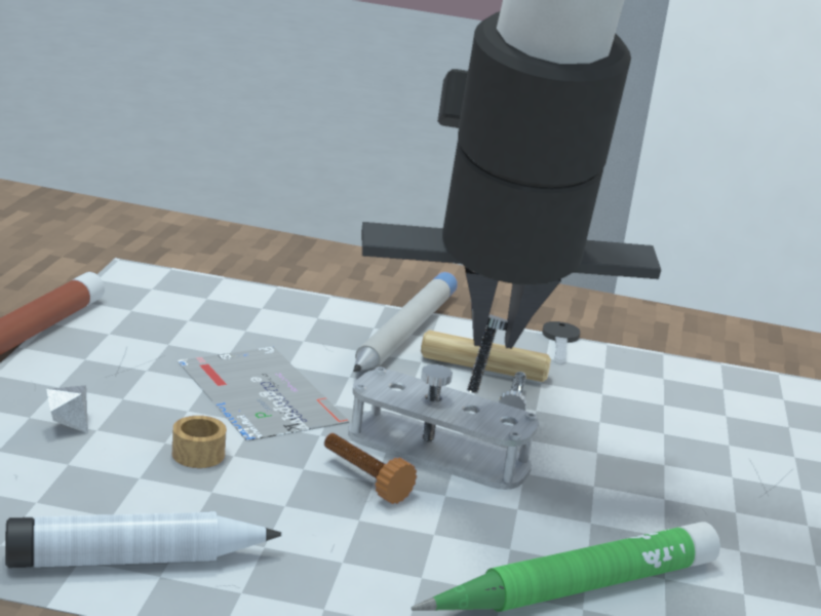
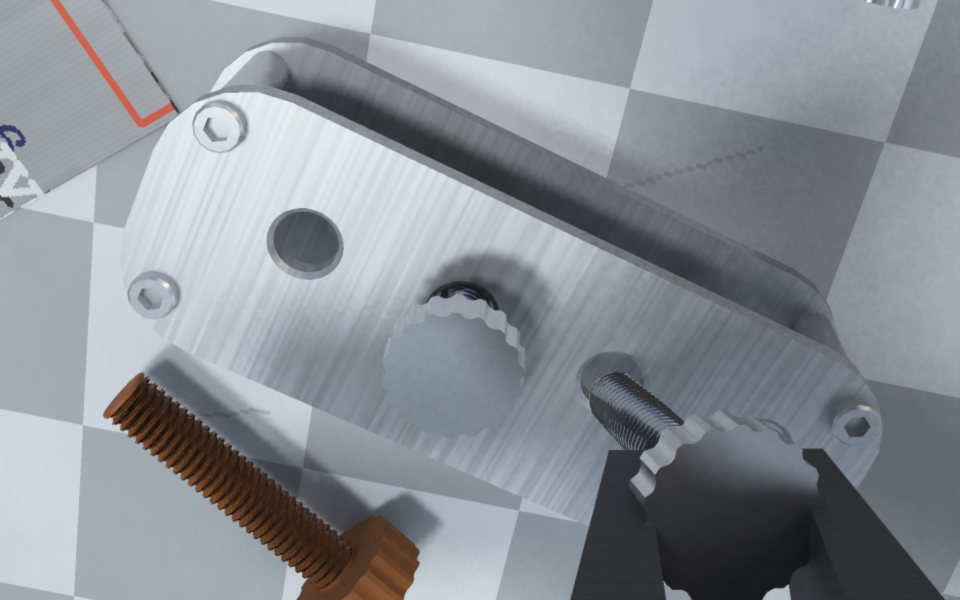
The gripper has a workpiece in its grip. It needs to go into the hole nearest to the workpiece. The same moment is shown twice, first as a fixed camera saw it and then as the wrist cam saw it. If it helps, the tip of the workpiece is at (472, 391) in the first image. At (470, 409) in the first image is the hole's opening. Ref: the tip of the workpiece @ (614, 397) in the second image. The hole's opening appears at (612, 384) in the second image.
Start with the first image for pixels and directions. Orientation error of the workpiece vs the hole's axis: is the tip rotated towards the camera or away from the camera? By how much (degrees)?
17° towards
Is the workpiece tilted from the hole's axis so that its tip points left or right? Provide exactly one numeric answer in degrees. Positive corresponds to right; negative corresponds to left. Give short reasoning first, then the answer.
Tip at (472, 391)
30 mm back along its center line: (490, 329)
If it were straight, that would be at (480, 333)
The difference has a component of 9.6 px right
At about 2.2 px/mm, that's 9.6 / 2.2 = 4.4 mm
Its tail end leans asin(4.4 / 30) = 8° that way, so its tip points left
Answer: -8
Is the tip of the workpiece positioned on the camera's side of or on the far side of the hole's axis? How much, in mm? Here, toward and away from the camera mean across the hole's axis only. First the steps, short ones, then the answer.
The first image: tip at (472, 391), hole at (470, 409)
The second image: tip at (614, 397), hole at (612, 384)
Let g be the gap along the axis, d the offset away from the first image's camera, and s the offset to the right in the first image
s ≈ -0.6 mm
In the first image it looks 7.9 mm out along the axis: 0.89 g + 0.46 d = 7.9
In the second image it looks 1.5 mm out along the axis: 0.5 g - 0.83 d + 0.23 s = 1.5
Solving: g = 7.5 mm, d = 2.6 mm
Answer: 2.6 mm to the far side
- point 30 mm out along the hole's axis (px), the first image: (479, 350)
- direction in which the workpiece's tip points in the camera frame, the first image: [-0.28, 0.95, 0.11]
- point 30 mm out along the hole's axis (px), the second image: (629, 551)
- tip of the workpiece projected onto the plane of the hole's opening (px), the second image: (611, 363)
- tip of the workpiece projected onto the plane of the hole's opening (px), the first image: (470, 406)
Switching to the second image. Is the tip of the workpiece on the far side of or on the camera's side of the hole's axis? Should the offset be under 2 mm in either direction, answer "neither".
camera's side
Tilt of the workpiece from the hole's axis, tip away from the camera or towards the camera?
away
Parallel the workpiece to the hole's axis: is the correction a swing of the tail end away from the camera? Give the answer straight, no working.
yes
